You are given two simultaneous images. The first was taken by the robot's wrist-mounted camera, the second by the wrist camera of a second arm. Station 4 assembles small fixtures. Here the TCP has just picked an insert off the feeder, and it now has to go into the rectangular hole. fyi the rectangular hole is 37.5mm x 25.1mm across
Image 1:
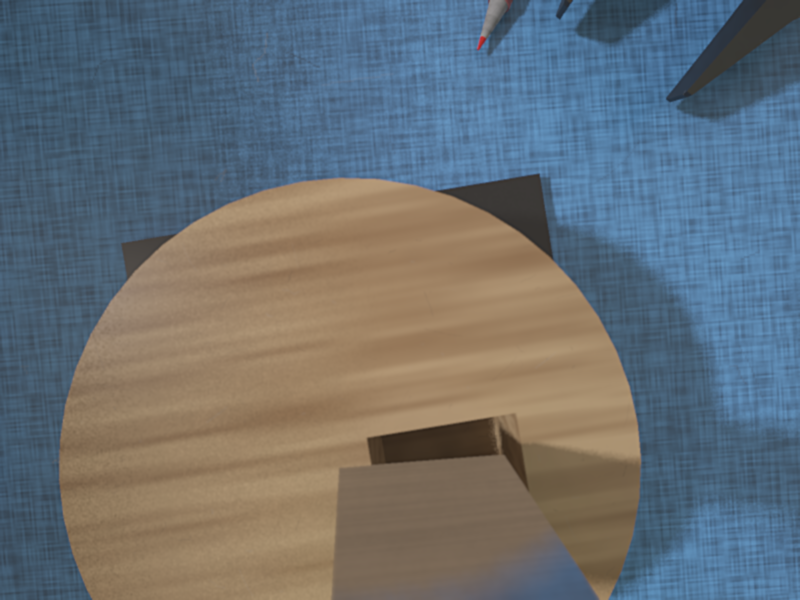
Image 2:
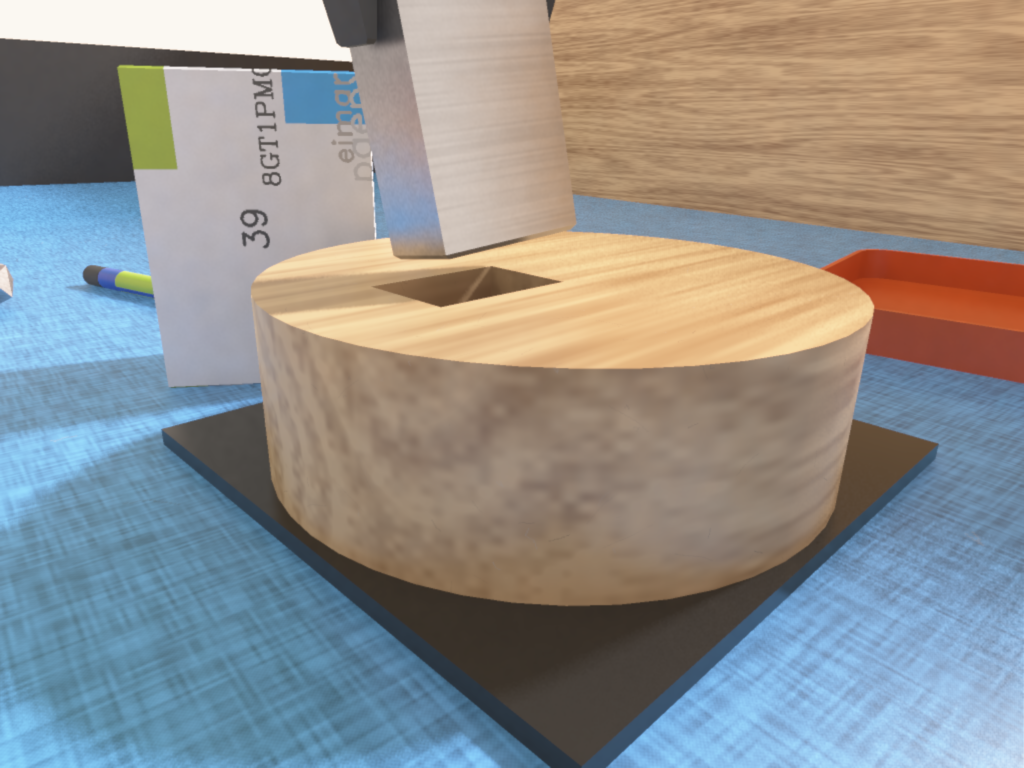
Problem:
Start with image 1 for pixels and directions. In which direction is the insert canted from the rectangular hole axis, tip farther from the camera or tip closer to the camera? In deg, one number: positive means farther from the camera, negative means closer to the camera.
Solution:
-10
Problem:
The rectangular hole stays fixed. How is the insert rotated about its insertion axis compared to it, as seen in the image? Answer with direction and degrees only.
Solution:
clockwise 8 degrees
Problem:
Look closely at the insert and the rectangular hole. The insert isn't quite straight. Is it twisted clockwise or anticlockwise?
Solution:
clockwise
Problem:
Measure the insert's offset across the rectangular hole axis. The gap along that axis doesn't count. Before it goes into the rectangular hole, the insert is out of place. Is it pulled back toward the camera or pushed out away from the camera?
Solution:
Pushed out
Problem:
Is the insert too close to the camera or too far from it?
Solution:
Too far
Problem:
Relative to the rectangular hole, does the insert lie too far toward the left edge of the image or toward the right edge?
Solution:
It lies too far toward the left edge.
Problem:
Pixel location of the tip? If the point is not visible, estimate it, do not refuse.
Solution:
(422, 507)
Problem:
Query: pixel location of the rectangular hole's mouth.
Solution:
(449, 474)
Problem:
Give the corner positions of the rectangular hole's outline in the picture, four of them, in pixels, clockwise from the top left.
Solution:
(366, 437), (516, 412), (532, 512), (383, 536)
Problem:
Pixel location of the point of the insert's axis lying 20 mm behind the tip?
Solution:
(441, 580)
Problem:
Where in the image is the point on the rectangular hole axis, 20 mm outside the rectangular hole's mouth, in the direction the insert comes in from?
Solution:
(461, 519)
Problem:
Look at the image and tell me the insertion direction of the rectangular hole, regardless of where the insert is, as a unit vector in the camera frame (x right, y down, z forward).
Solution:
[0.00, -0.02, 1.00]
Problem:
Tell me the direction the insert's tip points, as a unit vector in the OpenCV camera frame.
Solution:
[-0.11, -0.17, 0.98]
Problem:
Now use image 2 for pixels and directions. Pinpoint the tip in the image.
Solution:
(485, 244)
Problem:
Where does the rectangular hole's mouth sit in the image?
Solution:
(469, 284)
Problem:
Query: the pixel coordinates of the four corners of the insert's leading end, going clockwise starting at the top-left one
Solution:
(401, 259), (515, 232), (570, 230), (448, 259)
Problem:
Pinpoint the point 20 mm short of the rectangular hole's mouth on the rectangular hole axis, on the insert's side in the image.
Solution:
(469, 195)
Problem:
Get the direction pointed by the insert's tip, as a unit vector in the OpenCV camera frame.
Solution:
[0.16, 0.94, 0.28]
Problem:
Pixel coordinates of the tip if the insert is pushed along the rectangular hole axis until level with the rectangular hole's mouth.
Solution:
(485, 277)
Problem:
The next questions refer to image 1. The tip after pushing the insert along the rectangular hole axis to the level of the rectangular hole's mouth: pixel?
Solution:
(421, 490)
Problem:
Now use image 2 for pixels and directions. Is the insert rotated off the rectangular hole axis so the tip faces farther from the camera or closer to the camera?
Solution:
Closer
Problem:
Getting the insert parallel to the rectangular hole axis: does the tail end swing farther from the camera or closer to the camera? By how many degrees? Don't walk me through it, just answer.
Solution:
Closer, 4°
